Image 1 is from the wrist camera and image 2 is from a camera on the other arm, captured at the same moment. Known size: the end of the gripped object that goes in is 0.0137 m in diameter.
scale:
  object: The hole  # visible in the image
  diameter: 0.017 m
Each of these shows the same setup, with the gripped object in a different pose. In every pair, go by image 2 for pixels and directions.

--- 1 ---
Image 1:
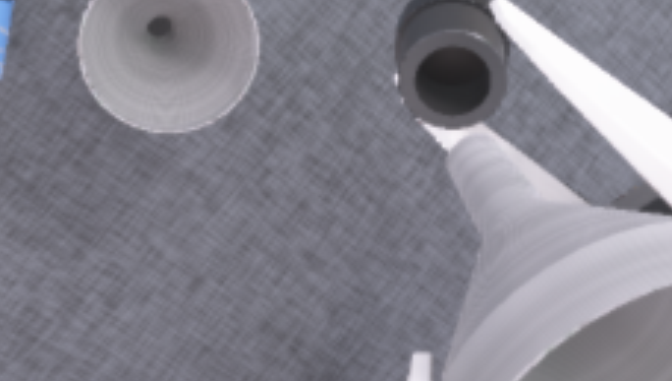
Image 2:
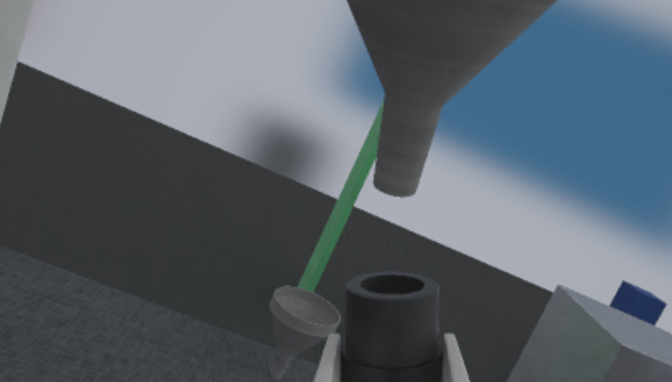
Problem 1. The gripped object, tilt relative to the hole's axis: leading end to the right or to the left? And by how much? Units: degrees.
left, 11°
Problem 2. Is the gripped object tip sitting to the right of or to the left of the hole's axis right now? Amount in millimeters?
right, 0.2 mm
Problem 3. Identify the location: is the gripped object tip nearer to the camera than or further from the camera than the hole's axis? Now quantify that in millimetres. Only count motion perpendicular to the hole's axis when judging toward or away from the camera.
nearer, 5.3 mm
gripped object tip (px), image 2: (394, 186)
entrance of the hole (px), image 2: (392, 284)
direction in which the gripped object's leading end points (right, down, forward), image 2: [-0.19, 0.89, 0.40]

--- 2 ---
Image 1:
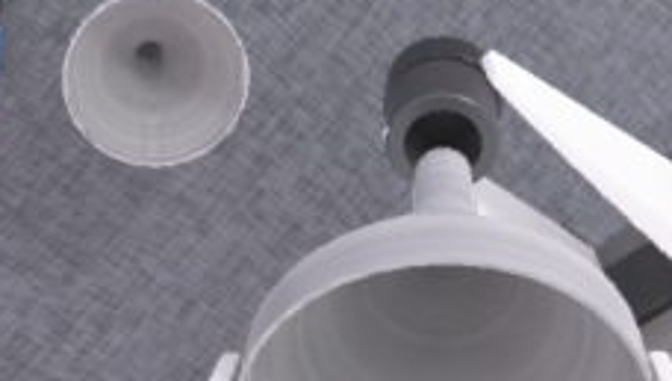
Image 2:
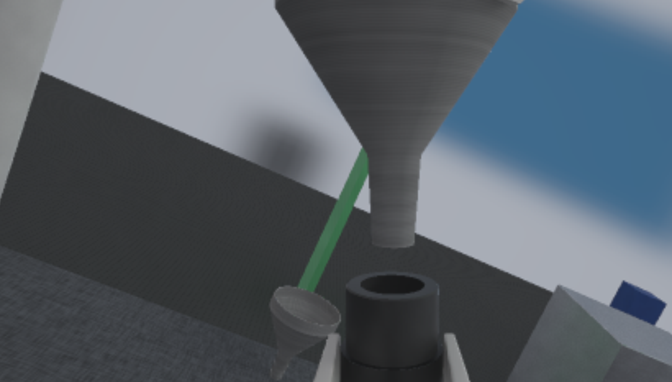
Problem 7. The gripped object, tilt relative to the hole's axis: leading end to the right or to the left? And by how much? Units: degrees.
0°
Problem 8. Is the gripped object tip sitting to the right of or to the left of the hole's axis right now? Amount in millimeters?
0.0 mm
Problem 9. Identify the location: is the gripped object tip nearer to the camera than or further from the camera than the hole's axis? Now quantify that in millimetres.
0.0 mm
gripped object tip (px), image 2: (393, 243)
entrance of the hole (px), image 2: (392, 284)
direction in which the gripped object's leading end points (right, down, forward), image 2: [-0.01, 0.99, 0.10]

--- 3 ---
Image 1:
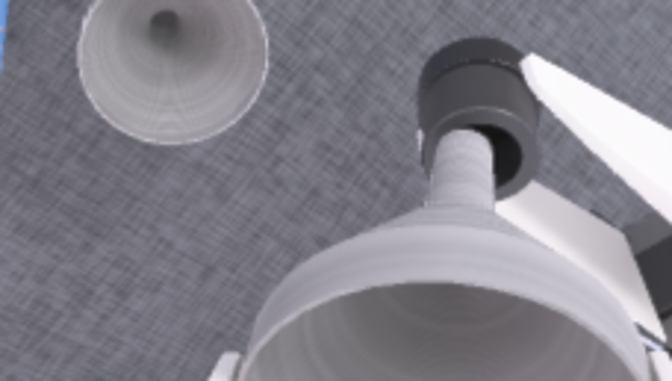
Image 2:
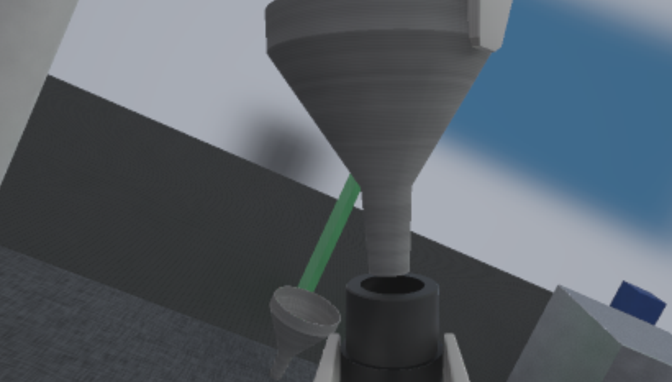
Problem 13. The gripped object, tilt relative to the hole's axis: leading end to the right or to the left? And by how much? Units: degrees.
right, 3°
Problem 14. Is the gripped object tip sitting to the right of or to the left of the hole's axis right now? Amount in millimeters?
left, 0.9 mm
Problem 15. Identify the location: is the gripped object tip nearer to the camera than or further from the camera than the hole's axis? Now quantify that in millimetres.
further, 4.5 mm
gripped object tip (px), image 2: (389, 271)
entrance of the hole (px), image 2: (392, 284)
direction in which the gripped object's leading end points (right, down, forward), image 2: [0.03, 1.00, 0.06]
